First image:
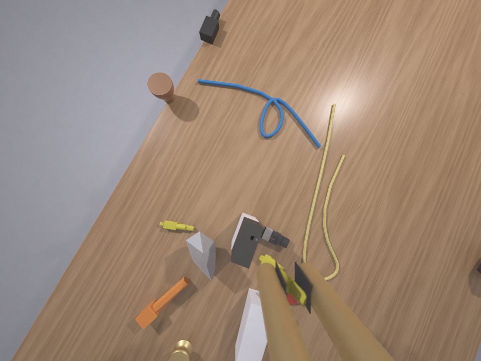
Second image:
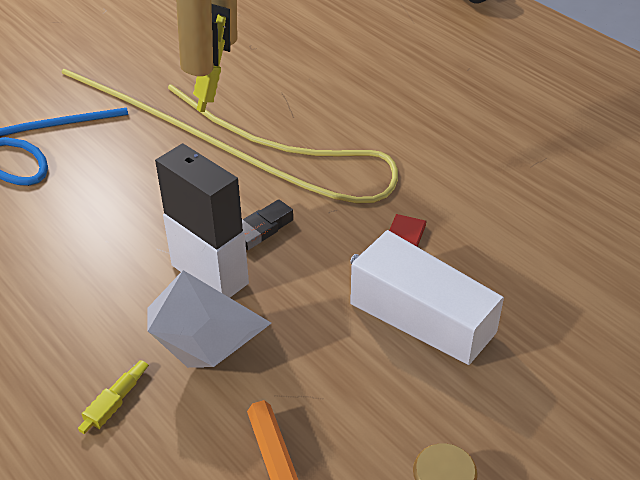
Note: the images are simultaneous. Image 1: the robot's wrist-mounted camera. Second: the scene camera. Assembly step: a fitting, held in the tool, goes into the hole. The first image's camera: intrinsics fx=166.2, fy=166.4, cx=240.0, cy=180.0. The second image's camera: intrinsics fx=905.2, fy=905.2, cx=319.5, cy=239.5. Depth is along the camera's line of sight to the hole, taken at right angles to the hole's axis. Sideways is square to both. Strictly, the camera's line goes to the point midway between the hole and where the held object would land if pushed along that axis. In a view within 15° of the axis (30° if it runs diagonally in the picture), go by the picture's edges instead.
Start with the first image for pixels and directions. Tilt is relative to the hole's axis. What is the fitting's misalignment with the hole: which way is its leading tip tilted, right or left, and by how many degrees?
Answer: Left, 16.1 degrees

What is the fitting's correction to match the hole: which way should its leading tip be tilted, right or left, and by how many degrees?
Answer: Right, 16.1 degrees

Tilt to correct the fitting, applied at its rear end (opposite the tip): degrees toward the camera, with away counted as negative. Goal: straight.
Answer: 16.8°

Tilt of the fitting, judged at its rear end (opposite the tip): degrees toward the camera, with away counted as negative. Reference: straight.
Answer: -16.8°

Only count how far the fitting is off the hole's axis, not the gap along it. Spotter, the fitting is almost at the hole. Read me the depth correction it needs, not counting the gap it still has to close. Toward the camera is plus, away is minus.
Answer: +8.2 mm
